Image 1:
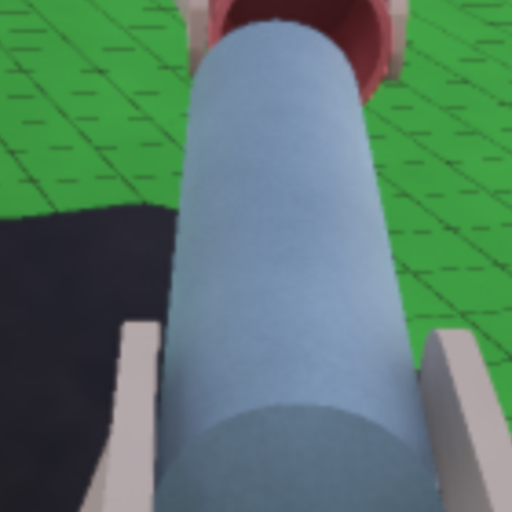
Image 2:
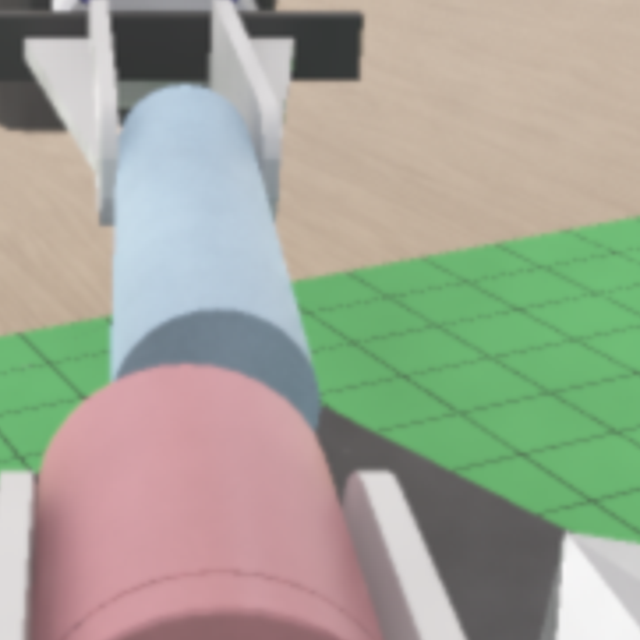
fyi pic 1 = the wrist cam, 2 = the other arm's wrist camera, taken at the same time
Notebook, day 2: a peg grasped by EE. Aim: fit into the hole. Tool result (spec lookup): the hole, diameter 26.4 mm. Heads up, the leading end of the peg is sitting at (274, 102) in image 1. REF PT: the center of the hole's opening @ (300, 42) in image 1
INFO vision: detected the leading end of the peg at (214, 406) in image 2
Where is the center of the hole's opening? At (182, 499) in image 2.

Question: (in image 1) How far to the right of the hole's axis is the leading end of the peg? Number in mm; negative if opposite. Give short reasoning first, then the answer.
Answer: Leading end at (274, 102), hole at (300, 42)
Gap along the axis ≈ 27.7 mm
Pushed straight in, it lands at (266, 50)
Its miss has a component of 34.9 px left
Scale that way ≈ 6.15 px/mm
Offset = 34.9 / 6.15 = 5.7 mm
So: -5.7
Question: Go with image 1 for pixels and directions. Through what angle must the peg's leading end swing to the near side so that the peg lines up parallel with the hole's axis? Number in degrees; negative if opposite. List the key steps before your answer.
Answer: If it were straight, the peg would be seen about 18° from end-on
It's seen about 18° from end-on
Its back end leans 18 - 18 = 0°
So: 0
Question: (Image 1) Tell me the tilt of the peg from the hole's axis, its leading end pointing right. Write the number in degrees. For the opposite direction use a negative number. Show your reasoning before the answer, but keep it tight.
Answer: Leading end at (274, 102)
50 mm back along its center line: (280, 227)
If it were straight, that would be at (291, 228)
The difference has a component of 11.0 px left
At about 8.25 px/mm, that's 11.0 / 8.25 = 1.3 mm
Its back end leans asin(1.3 / 50) = 1° that way, so its leading end points right
So: 1
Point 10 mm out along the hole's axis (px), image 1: (304, 60)
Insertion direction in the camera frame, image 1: [0.01, -0.37, 0.93]
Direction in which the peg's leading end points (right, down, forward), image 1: [0.03, -0.37, 0.93]
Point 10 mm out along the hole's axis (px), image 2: (177, 458)
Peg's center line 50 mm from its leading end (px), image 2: (198, 272)
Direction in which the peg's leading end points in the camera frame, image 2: [-0.03, 0.39, -0.92]
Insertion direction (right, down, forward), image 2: [0.00, 0.38, -0.92]
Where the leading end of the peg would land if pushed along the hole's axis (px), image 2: (235, 511)
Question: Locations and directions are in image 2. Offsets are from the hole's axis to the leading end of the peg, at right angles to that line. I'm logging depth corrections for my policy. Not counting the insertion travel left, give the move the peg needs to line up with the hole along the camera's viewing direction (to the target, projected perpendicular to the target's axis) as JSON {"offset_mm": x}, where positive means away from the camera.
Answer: {"offset_mm": -2.4}
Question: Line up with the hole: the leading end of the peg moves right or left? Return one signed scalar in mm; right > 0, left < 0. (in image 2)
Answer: -5.2
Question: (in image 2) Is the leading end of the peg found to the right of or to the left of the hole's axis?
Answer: Right
